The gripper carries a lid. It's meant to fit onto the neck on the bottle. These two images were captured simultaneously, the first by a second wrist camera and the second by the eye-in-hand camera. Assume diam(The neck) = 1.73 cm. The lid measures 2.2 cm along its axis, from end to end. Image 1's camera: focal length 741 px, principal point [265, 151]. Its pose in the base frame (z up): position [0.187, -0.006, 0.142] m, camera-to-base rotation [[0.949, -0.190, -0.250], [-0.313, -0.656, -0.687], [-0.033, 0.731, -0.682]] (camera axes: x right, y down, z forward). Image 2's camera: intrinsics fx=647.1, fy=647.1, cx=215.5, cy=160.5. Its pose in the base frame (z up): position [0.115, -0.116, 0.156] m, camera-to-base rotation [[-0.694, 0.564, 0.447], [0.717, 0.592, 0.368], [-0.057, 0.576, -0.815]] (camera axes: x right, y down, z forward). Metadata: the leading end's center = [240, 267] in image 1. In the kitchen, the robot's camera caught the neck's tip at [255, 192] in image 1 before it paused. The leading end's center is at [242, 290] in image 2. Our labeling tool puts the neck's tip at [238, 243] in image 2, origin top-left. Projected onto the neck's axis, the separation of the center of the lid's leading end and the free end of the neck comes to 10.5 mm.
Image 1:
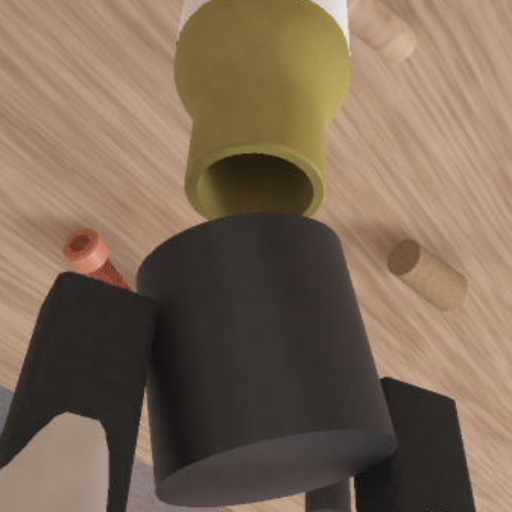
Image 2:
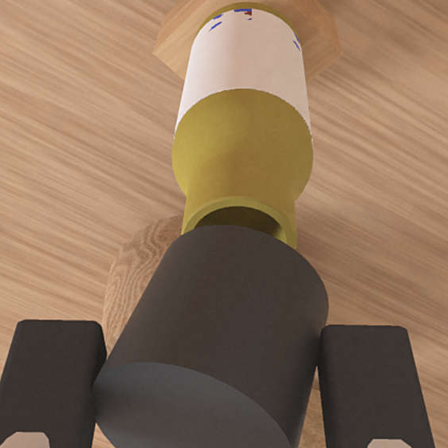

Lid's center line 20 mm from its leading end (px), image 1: [274, 450]
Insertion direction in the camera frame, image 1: [0.03, -0.73, 0.68]
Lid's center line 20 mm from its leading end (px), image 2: [193, 419]
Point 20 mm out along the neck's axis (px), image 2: [233, 353]
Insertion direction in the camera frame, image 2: [0.06, -0.58, 0.82]
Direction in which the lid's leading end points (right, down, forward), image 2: [0.30, -0.55, 0.78]
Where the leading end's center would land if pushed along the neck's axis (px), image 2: [244, 238]
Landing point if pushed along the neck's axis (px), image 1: [245, 195]
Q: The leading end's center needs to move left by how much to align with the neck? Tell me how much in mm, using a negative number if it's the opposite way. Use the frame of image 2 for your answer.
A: 0.8
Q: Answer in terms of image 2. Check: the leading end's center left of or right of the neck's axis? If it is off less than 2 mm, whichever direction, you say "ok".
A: ok
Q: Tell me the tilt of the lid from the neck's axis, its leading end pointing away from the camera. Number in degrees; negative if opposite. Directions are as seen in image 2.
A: 0
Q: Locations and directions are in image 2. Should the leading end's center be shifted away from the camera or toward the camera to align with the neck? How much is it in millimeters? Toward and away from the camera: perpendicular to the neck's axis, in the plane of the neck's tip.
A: Away, 1.0 mm
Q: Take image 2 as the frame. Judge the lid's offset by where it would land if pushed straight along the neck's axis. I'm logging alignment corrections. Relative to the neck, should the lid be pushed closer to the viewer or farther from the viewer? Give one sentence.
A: It should be pushed farther from the viewer.
